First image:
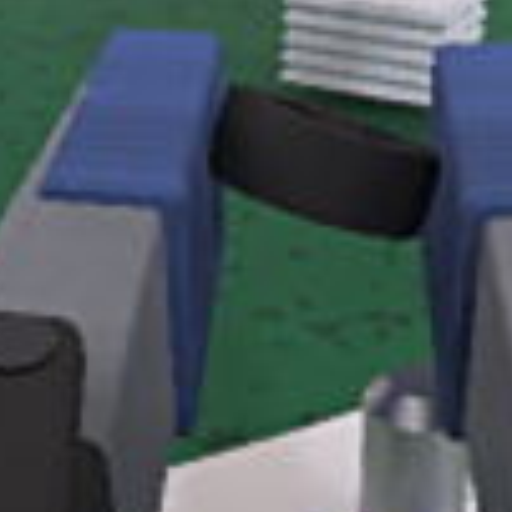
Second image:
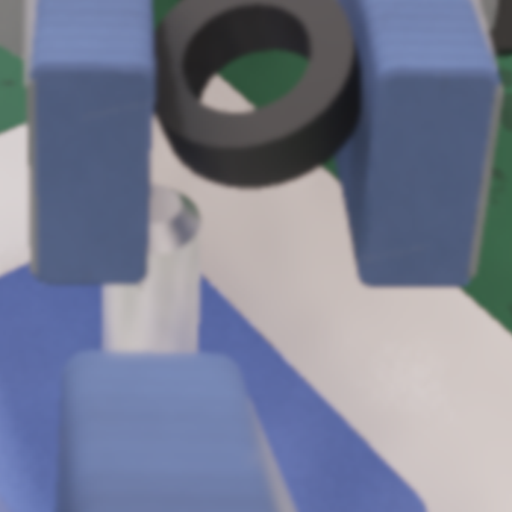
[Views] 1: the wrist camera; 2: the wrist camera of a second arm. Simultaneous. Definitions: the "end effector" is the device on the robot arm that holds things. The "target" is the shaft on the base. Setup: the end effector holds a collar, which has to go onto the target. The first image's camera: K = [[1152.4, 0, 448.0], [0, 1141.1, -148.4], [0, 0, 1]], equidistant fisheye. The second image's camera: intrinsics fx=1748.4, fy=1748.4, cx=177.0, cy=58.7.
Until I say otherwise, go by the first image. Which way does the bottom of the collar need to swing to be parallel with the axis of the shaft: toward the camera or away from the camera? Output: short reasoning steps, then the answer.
If it were straight, the collar would be seen about 66° from end-on
It's seen about 81° from end-on
Its upper end leans 81 - 66 = 15° away from the camera, so its bottom points toward the camera
Answer: Away
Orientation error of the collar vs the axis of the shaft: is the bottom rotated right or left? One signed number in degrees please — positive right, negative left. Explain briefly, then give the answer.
Bottom at (311, 200)
10 mm back along its center line: (350, 86)
If it were straight, that would be at (316, 85)
The difference has a component of 32.6 px right
At about 12.6 px/mm, that's 32.6 / 12.6 = 2.6 mm
Its upper end leans asin(2.6 / 10) = 15° that way, so its bottom points left
Answer: -15
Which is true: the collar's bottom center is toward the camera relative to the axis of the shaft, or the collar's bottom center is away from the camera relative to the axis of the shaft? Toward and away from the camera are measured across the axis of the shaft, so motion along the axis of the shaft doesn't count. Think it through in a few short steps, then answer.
The first image: bottom at (311, 200), shaft at (422, 381)
The second image: bottom at (263, 102), shaft at (151, 203)
Let g be the gap along the axis, d the offset away from the first image's camera, and s the offset to the right in the first image
s ≈ -9.9 mm
In the first image it looks 13.9 mm out along the axis: 0.85 g + 0.53 d + 0.03 s = 13.9
In the second image it looks 9.1 mm out along the axis: 0.73 g - 0.68 d + 0.02 s = 9.1
Solving: g = 15.1 mm, d = 2.6 mm
Answer: Away
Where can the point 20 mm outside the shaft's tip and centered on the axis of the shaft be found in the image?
(439, 166)
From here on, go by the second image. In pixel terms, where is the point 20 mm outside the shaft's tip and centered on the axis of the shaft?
(153, 38)
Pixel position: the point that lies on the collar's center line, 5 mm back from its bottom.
(251, 69)
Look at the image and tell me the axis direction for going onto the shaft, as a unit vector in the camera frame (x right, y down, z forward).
[-0.02, 0.78, 0.62]
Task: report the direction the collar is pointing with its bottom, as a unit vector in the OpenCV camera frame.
[0.25, 0.59, 0.77]
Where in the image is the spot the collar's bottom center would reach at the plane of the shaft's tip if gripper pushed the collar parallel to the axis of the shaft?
(255, 226)
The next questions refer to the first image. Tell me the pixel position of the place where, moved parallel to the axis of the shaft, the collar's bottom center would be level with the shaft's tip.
(305, 358)
